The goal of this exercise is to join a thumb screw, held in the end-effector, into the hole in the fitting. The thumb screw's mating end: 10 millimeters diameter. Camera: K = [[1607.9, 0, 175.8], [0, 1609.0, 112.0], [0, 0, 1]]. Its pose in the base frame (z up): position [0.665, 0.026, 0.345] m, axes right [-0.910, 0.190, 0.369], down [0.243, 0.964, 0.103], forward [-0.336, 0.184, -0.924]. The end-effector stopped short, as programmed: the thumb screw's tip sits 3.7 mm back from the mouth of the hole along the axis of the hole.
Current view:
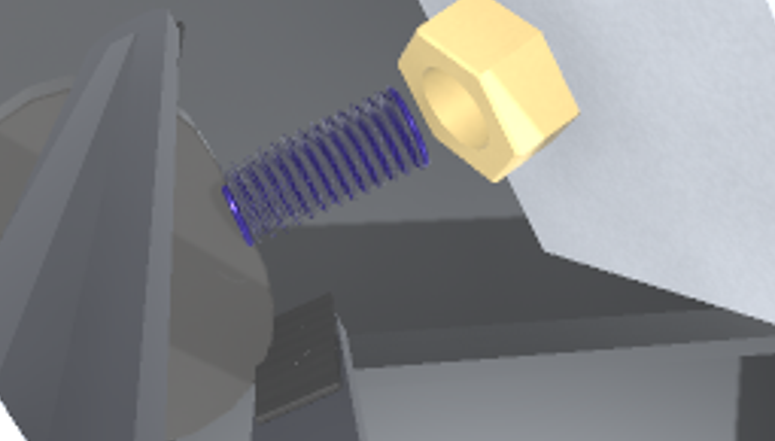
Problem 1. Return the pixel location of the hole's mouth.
(454, 108)

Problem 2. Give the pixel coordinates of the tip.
(410, 125)

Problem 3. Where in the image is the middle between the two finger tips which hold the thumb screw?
(222, 180)

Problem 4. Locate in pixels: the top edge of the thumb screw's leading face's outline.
(391, 85)

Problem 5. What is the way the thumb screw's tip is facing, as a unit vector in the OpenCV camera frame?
[0.91, -0.42, 0.01]

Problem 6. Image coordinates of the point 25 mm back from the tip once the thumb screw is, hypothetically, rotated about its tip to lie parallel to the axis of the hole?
(227, 255)

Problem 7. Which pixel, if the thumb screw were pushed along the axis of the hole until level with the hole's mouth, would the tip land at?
(436, 106)

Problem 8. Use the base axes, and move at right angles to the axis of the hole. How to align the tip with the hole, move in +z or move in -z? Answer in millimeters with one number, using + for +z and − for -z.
3.9

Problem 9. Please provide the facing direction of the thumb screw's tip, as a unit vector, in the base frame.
[-0.93, -0.23, 0.28]

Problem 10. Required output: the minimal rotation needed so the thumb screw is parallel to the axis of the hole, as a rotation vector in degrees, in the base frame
[5, -16, 4]

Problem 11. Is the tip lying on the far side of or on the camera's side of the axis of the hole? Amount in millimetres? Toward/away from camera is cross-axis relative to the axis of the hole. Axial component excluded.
far side, 3.7 mm

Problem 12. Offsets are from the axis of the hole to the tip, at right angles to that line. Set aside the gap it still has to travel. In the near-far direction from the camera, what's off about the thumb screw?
It's too far from the camera.

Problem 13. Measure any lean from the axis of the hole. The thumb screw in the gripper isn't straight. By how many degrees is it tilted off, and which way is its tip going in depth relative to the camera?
14°, tip toward the camera

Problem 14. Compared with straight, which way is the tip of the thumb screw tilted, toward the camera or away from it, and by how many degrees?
Toward the camera, 14°

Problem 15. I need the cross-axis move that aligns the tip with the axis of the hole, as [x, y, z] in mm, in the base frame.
[0.1, -0.2, 3.9]

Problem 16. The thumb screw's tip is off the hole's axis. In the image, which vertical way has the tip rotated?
Down

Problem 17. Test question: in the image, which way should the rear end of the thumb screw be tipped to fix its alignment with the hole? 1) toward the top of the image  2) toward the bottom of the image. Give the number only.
2
